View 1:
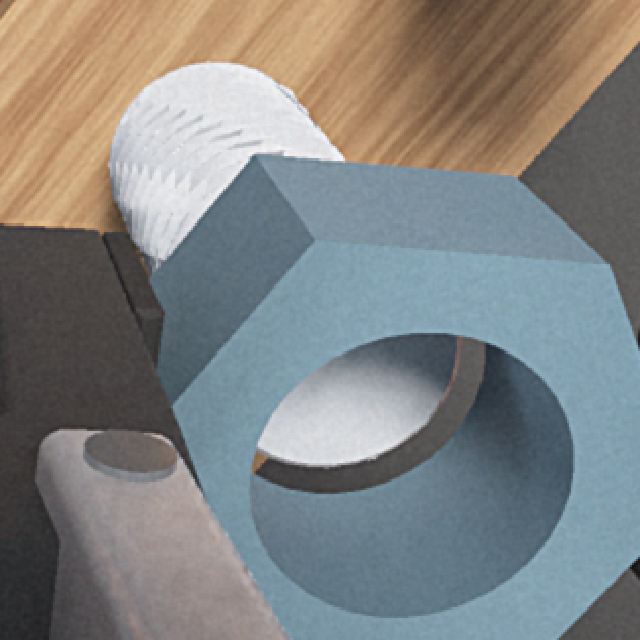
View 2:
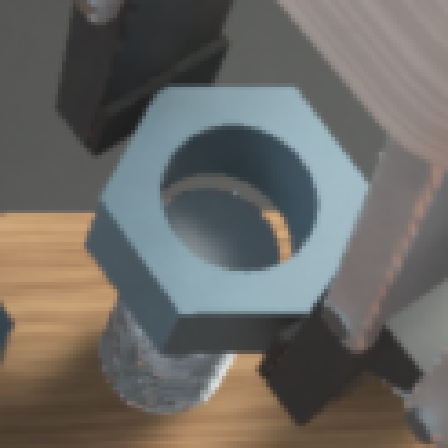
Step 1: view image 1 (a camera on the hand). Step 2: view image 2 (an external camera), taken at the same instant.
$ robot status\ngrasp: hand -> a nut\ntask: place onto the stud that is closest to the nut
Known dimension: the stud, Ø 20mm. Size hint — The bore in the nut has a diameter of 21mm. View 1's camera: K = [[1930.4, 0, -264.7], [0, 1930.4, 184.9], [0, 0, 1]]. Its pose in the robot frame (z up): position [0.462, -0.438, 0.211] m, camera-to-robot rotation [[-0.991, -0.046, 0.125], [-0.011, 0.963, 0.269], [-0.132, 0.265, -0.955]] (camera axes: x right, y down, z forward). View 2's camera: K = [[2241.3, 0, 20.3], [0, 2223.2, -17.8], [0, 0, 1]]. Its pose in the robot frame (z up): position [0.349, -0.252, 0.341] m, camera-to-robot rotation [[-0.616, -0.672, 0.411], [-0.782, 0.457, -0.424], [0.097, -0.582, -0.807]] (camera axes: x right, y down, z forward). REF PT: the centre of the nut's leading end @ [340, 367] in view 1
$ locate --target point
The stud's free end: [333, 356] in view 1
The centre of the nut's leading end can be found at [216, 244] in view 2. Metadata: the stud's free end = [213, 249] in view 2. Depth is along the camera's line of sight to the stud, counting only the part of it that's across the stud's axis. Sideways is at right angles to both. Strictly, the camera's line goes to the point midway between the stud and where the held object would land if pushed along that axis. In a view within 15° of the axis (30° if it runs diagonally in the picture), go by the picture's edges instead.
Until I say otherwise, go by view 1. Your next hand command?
It's lined up and straight, so push it straight on.
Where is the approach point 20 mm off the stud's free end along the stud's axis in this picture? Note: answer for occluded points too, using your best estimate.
[415, 486]
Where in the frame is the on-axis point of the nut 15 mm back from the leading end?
[401, 464]
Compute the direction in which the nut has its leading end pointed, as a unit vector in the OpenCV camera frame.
[0.02, -0.34, 0.94]
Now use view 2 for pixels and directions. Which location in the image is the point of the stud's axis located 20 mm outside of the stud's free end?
[241, 194]
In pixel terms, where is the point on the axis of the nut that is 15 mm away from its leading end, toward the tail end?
[236, 202]
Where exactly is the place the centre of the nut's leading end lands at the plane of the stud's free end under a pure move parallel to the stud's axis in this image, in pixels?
[213, 249]
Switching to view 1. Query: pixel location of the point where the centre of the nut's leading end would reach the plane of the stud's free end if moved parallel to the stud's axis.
[333, 356]
